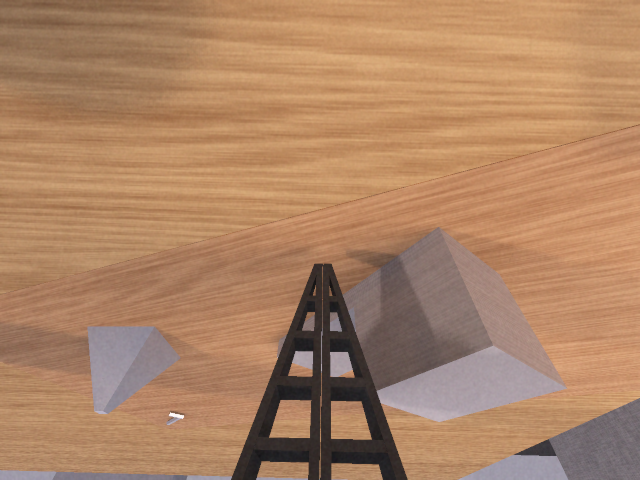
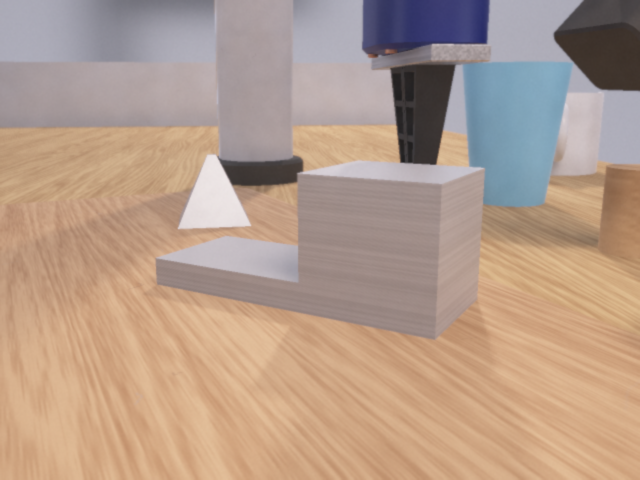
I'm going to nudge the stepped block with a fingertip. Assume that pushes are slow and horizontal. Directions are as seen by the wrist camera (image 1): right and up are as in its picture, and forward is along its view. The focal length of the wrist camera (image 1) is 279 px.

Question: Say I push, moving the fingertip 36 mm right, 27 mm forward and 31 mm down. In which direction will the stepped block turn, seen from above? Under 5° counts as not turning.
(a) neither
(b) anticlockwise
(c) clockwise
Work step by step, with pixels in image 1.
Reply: The push goes from [322, 266] to [391, 321].
In image 1, it goes mostly right.
The center of mass is at [410, 331]. Projected to the push's height, it's at [406, 315].
The push's line passes below the center of mass.
Pushing right, below the center of mass, turns it counterclockwise.
Answer: b
